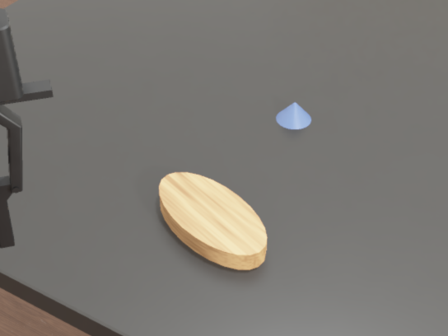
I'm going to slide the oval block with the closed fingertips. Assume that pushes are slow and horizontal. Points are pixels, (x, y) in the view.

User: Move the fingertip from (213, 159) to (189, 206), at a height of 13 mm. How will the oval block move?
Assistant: It slides, and turns counterclockwise by about 25° (seen from above).
